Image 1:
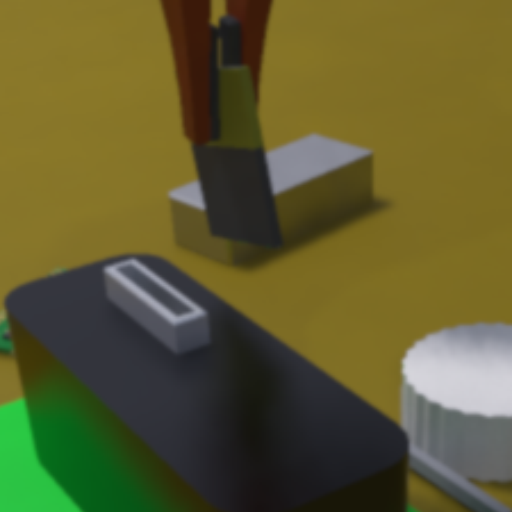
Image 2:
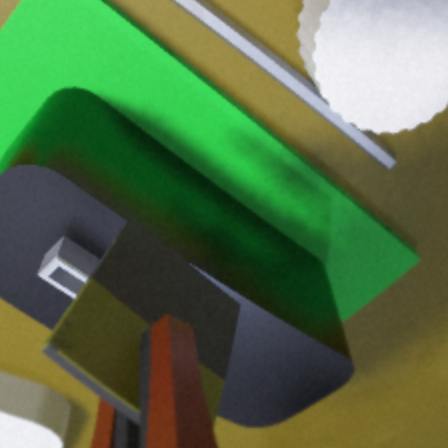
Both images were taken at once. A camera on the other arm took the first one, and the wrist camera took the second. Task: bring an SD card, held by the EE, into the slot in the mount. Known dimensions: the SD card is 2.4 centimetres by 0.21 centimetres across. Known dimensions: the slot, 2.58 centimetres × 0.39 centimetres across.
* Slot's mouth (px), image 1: (153, 288)
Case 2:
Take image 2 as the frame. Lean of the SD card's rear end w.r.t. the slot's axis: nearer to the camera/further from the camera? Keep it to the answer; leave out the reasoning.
Nearer
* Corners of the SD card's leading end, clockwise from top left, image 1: (210, 236), (219, 233), (283, 246), (274, 249)
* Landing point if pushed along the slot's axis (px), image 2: (184, 248)
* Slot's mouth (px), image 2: (109, 306)
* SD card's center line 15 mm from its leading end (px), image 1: (229, 162)
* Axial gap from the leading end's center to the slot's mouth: 4 mm
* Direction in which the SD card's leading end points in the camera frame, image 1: [0.19, 0.87, 0.45]
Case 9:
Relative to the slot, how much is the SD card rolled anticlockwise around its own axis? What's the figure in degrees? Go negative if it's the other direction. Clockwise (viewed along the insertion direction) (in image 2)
1
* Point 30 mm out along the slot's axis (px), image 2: (81, 441)
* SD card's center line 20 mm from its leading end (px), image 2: (152, 344)
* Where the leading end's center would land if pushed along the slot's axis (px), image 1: (247, 261)
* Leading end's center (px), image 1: (245, 241)
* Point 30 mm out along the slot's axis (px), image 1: (133, 130)
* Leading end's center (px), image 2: (184, 264)
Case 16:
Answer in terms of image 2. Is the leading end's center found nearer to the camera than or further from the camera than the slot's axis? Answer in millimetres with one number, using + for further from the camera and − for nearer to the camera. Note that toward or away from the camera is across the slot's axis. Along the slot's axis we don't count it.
-16
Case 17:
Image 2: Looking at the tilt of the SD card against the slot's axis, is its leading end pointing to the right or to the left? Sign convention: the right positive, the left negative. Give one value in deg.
12
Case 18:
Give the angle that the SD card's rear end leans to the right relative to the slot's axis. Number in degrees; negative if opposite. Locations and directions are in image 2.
-12
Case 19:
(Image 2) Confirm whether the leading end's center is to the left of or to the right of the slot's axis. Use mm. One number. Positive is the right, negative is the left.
12
